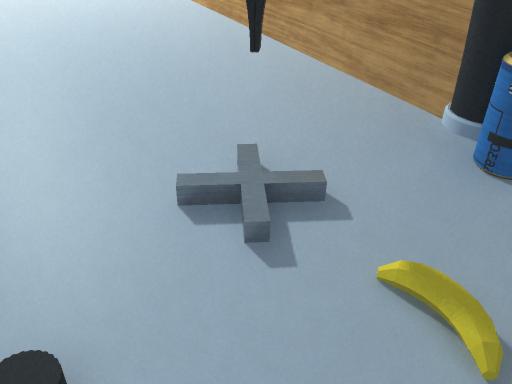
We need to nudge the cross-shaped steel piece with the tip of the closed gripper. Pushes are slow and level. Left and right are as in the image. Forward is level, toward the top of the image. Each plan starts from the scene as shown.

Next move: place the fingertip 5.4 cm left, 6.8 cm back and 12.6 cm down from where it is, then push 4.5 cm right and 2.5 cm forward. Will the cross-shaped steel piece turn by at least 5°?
Yes

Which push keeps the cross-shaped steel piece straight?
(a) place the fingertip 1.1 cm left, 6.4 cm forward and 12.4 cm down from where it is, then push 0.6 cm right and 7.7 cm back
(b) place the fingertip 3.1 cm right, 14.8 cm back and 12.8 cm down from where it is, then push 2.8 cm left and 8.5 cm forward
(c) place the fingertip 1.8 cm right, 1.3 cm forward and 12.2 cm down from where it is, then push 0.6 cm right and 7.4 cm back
(a)

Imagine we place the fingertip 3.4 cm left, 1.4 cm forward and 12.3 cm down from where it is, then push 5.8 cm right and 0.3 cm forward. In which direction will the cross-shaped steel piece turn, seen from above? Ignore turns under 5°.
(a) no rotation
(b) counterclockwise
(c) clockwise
c

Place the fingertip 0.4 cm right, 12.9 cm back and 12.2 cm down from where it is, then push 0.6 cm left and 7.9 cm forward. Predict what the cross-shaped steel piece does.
It slides along with almost no turn.

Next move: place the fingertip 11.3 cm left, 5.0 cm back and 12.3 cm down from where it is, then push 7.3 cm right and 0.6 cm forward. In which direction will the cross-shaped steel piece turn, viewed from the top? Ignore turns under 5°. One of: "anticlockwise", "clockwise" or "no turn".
no turn

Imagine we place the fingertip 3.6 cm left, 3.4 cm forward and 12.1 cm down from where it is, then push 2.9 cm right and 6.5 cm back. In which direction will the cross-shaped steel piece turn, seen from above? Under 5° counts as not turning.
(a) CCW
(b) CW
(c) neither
b

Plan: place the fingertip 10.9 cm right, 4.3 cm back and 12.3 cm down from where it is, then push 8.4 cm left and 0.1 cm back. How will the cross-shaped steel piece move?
It slides along with almost no turn.

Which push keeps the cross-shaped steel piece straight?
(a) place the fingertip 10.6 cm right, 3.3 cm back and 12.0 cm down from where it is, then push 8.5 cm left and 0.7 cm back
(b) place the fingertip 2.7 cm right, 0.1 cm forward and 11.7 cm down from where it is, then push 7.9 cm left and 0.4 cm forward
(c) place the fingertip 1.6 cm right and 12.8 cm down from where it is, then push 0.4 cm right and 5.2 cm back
(a)

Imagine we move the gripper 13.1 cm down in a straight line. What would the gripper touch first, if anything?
The cross-shaped steel piece
